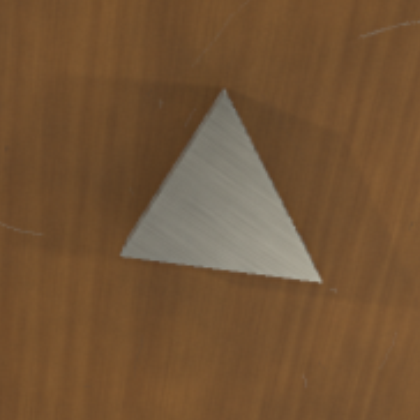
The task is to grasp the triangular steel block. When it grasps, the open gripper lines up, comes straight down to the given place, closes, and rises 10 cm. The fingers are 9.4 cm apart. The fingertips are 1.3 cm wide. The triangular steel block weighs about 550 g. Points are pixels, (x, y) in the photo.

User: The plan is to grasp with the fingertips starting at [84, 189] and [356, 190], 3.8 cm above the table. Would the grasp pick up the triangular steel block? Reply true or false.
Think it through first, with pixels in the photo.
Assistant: Way in: clear.
Between the pads: nothing. They close 0.8 cm short of it.
Answer: false
